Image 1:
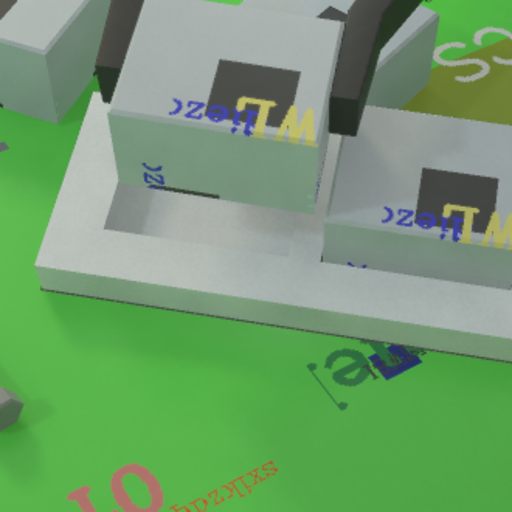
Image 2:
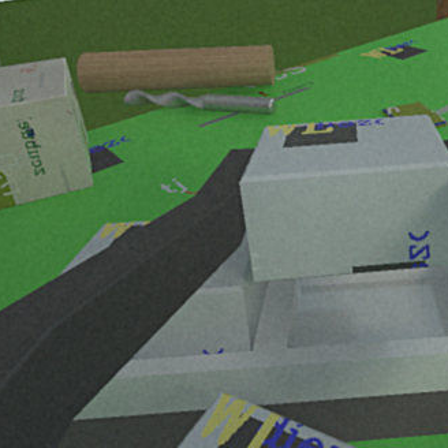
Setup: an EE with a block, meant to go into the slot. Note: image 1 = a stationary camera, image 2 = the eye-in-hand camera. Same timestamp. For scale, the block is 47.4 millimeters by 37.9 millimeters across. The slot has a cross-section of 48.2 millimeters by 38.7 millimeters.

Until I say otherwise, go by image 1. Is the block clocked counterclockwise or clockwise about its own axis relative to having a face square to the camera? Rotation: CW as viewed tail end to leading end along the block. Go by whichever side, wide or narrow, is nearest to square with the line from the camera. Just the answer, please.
Clockwise

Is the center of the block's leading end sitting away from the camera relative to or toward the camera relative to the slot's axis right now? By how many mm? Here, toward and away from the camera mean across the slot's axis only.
Toward, 1.7 mm

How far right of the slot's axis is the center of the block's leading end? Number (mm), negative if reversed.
6.1

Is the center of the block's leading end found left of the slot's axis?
No

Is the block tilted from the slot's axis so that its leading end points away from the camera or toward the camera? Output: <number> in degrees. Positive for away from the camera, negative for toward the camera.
0

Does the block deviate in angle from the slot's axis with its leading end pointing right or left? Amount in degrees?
Left, 1 degree
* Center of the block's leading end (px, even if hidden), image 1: (231, 140)
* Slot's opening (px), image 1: (211, 182)
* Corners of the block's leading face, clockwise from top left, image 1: (158, 72), (333, 99), (310, 213), (123, 183)
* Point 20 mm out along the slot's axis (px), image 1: (206, 132)
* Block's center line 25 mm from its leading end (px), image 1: (229, 68)
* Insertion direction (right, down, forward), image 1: [-0.01, 0.47, 0.88]
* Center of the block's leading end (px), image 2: (355, 235)
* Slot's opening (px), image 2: (380, 293)
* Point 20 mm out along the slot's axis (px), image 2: (378, 228)
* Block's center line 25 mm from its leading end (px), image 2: (348, 147)
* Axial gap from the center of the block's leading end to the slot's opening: 18.5 mm
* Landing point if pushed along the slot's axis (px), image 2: (358, 294)
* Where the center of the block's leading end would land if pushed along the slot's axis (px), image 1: (234, 186)

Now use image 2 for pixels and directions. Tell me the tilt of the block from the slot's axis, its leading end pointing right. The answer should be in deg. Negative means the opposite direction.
1

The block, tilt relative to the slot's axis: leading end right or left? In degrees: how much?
Right, 1 degree
